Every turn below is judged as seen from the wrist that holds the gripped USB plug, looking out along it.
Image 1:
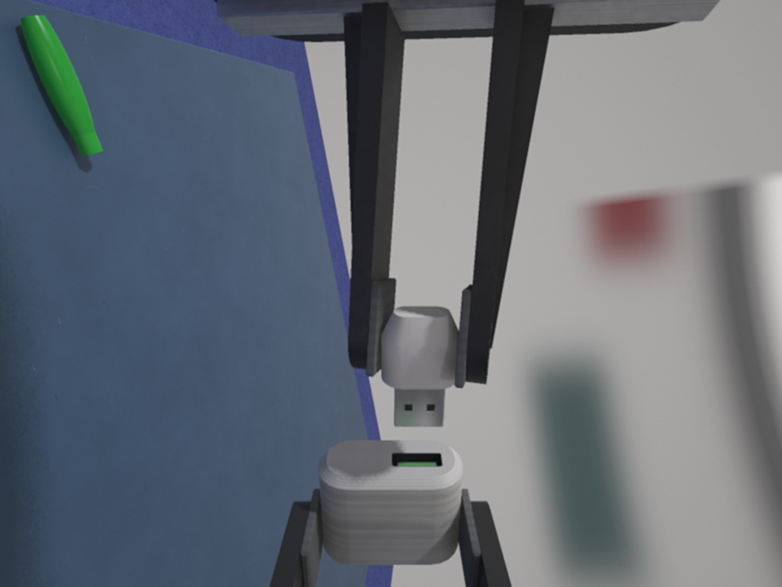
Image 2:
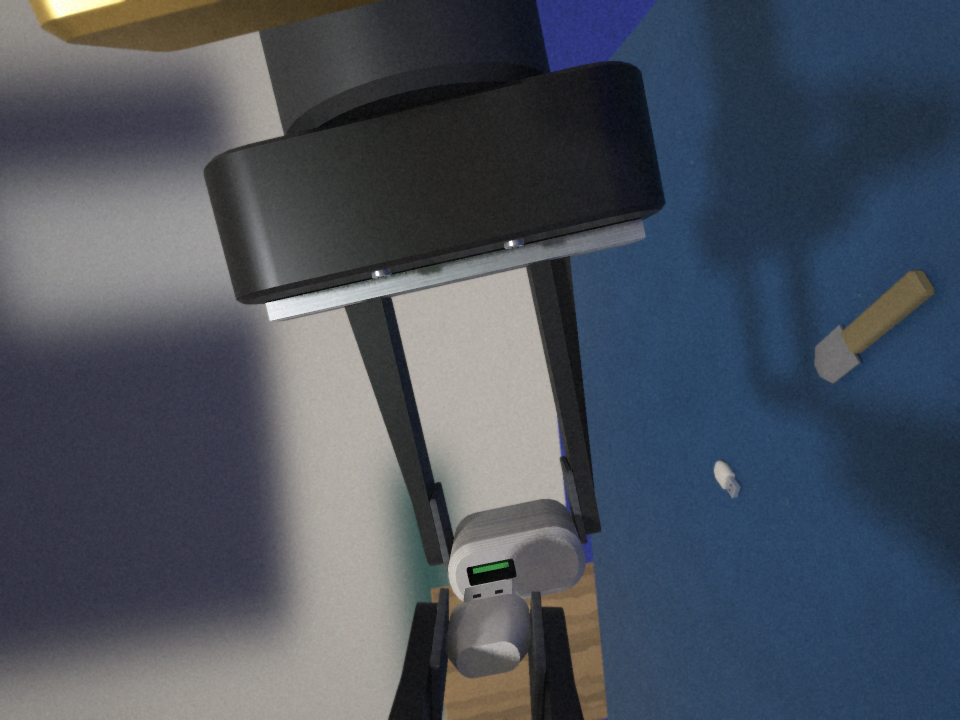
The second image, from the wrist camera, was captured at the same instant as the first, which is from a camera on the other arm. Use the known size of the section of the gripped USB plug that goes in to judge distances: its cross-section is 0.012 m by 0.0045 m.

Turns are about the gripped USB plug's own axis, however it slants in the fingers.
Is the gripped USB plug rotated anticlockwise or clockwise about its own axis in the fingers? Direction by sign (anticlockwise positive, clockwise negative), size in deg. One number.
+13.7

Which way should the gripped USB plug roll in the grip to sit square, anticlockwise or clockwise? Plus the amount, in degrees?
13.7° clockwise

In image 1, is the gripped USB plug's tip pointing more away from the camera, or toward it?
away
